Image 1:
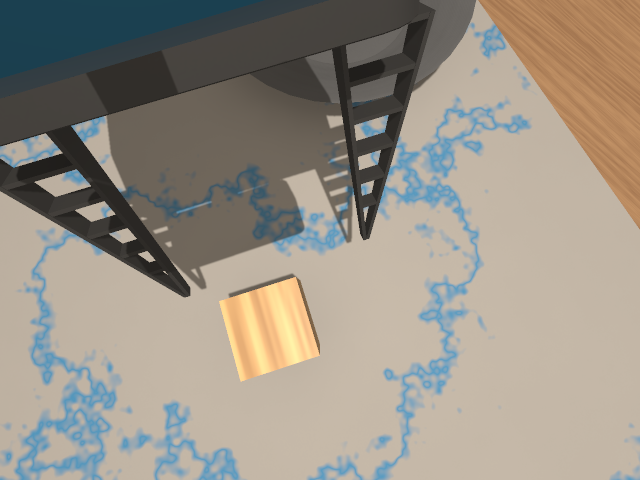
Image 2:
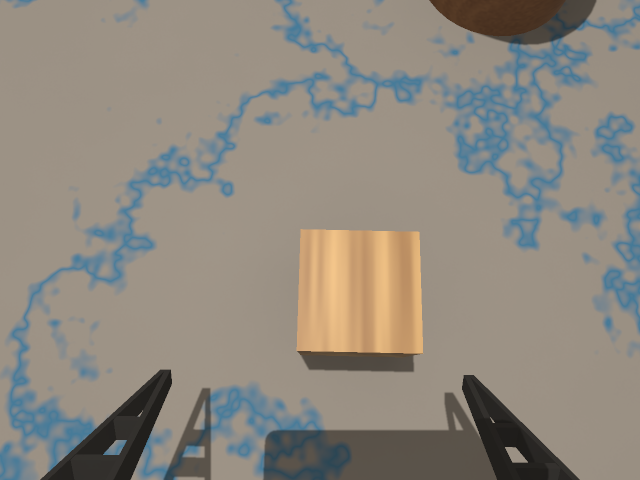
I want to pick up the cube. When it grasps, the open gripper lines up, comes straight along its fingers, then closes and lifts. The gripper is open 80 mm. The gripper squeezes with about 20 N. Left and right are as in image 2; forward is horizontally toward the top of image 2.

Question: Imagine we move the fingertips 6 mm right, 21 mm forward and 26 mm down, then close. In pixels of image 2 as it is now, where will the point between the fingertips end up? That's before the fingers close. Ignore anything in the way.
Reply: [335, 311]

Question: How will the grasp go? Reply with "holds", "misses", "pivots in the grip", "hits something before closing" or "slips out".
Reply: holds
